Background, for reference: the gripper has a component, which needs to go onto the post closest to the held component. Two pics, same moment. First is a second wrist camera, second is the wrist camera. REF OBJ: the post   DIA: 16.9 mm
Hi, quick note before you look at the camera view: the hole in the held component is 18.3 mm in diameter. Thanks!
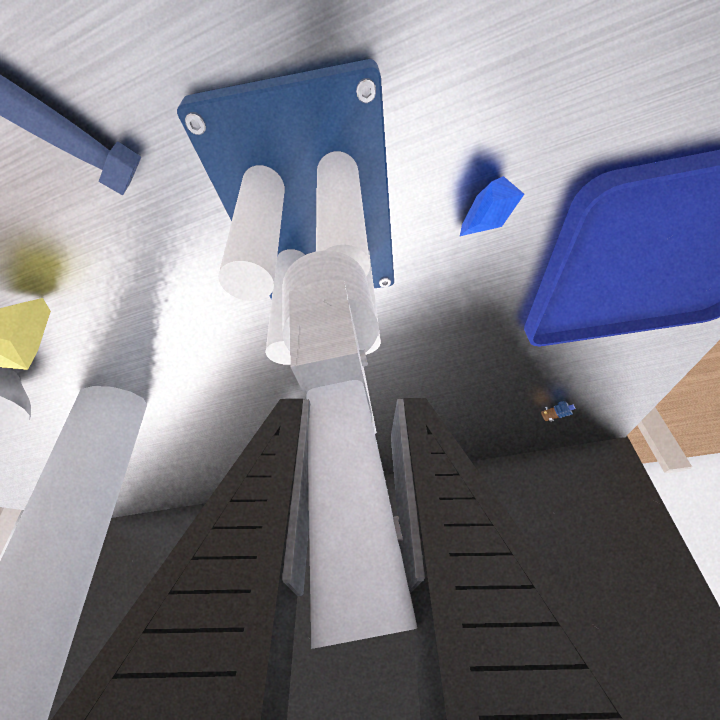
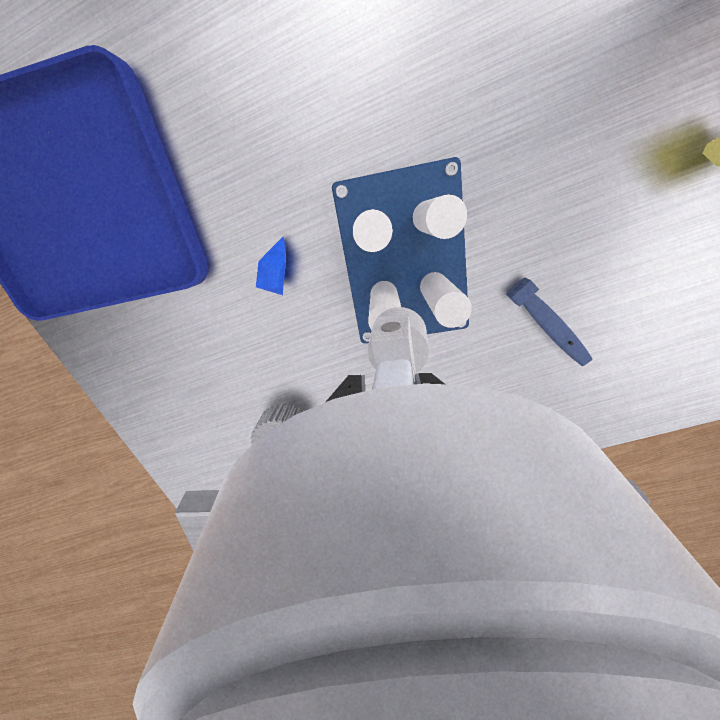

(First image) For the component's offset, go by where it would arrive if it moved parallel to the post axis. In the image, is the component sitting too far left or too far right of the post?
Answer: Left
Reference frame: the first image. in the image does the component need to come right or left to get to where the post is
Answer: right
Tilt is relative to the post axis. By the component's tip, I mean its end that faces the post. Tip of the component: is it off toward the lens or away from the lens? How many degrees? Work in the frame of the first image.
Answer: Away from the lens, 6°
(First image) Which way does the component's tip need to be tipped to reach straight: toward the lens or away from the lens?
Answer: Toward the lens, by 6°.
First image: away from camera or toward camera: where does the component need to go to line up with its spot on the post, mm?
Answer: away from camera, 2.1 mm
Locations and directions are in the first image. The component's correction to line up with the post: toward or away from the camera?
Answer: Away
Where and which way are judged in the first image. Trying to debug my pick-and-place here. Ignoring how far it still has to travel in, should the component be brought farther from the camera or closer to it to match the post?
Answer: Farther
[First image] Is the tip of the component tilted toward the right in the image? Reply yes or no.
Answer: no
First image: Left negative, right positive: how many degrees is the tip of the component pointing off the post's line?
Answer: -4°
